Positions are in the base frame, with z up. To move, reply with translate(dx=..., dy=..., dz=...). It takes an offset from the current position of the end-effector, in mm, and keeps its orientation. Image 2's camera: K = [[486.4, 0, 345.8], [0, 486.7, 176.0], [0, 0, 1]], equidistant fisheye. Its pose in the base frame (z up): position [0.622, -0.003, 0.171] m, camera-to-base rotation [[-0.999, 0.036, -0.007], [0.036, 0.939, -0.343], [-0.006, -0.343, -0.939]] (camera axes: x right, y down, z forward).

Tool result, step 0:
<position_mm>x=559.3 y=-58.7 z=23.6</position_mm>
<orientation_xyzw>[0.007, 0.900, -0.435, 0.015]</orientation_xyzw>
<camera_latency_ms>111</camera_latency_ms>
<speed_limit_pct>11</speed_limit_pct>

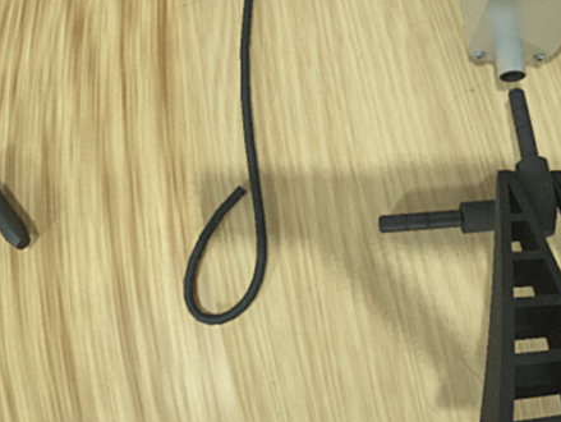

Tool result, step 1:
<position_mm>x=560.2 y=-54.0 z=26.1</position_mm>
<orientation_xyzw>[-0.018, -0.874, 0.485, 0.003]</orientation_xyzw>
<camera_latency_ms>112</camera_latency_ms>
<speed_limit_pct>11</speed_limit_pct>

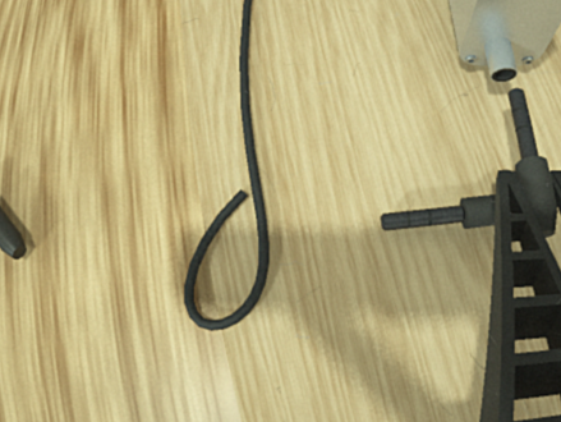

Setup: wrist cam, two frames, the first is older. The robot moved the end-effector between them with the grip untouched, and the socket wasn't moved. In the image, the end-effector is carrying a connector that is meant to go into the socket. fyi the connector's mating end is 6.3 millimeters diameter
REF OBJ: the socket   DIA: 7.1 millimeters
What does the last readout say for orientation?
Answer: [-0.018, -0.874, 0.485, 0.003]
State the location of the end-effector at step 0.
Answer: x=559.3 y=-58.7 z=23.6
